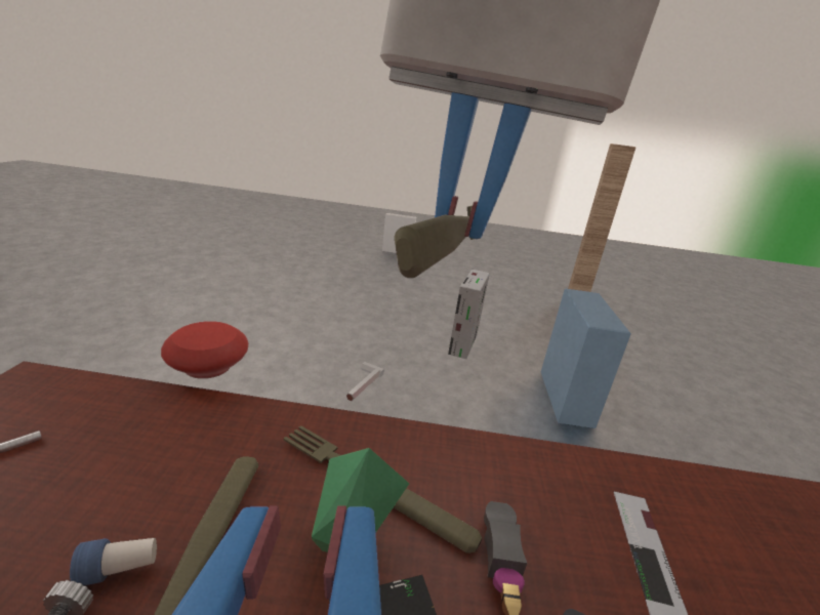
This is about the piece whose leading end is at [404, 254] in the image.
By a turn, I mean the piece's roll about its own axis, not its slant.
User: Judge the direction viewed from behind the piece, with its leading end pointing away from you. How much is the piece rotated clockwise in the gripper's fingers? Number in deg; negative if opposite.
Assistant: 22

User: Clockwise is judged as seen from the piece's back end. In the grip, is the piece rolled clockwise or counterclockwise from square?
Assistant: Clockwise
